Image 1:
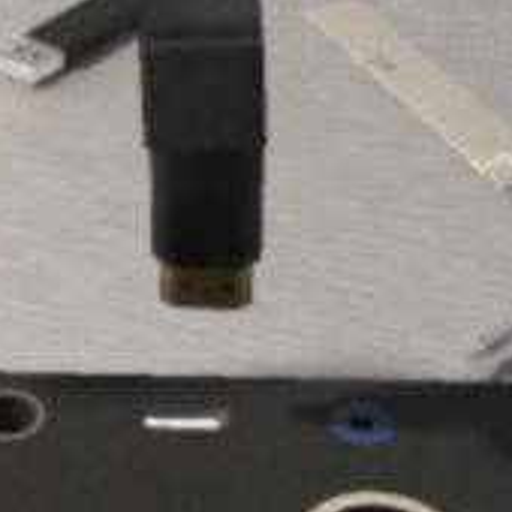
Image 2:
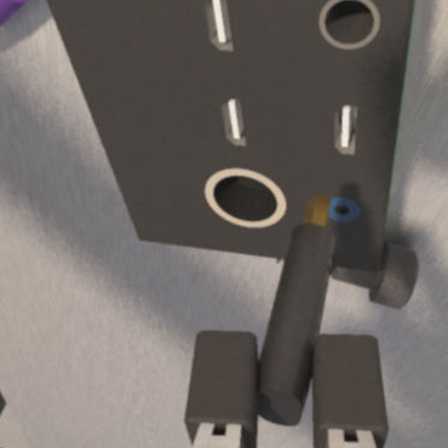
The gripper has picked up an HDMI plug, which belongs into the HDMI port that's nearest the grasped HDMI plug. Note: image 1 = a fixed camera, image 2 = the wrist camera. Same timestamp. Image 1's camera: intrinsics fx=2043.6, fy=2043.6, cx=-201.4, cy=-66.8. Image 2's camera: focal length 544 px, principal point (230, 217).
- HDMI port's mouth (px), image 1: (182, 418)
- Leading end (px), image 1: (205, 301)
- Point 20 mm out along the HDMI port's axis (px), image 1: (182, 318)
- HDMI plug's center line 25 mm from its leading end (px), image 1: (206, 164)
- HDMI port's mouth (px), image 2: (344, 130)
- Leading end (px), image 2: (318, 216)
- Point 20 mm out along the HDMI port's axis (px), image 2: (333, 189)
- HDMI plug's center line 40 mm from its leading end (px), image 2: (281, 388)
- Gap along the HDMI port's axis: 25.1 mm
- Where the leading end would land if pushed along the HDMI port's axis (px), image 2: (334, 141)
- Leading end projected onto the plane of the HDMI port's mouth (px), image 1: (204, 429)

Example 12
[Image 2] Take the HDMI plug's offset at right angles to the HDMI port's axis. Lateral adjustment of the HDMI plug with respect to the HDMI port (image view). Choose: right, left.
Right

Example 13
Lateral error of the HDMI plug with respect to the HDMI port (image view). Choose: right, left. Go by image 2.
Left

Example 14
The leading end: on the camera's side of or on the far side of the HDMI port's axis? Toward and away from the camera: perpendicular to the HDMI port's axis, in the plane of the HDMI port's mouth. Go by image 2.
Far side

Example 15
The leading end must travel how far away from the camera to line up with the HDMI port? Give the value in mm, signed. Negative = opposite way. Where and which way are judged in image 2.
-3.8

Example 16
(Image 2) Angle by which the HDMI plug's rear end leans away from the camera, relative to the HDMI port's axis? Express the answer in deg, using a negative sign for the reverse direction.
0.0

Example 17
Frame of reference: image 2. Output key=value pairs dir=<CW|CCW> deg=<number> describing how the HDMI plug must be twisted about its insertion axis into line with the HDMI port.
dir=CCW deg=2.4

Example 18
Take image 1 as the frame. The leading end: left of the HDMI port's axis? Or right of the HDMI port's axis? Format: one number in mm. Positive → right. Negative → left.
3.6

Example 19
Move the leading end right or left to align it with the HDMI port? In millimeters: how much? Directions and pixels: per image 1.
Left, 3.6 mm
